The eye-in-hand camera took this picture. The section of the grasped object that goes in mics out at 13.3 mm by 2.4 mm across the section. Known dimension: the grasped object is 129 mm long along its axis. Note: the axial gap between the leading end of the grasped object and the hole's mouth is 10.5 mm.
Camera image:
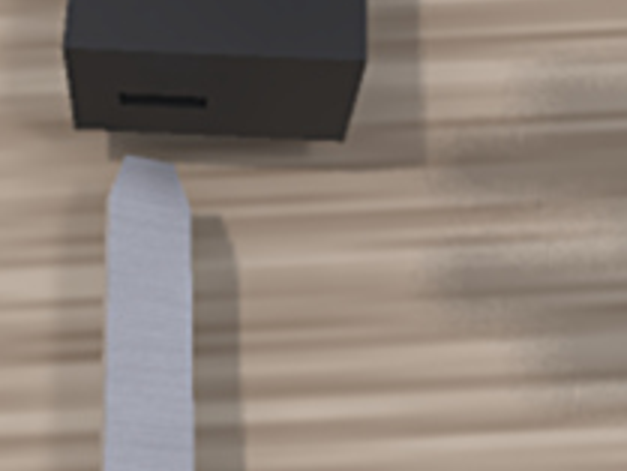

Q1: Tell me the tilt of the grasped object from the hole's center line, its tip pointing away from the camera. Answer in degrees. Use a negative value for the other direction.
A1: 1
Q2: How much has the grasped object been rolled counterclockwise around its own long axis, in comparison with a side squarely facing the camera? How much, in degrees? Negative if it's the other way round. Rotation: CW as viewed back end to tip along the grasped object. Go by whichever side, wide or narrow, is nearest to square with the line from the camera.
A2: -20
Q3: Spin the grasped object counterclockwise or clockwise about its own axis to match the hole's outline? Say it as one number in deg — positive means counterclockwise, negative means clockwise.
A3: 21
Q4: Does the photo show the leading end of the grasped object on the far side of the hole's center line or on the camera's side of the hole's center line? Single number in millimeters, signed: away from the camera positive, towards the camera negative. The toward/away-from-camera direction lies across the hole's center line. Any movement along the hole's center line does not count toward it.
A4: 1.4
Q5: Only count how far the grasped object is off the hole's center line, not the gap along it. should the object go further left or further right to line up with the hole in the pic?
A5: further right
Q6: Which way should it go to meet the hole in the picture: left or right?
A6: Right
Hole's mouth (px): (163,101)
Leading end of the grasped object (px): (148,161)
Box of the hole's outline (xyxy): [118, 93, 207, 108]
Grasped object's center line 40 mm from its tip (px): (147,398)
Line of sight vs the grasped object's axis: 59 degrees
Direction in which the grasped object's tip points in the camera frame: [0.00, -0.91, 0.40]
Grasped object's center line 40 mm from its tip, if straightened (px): (132,399)
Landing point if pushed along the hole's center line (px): (152,105)
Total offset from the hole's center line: 2.2 mm
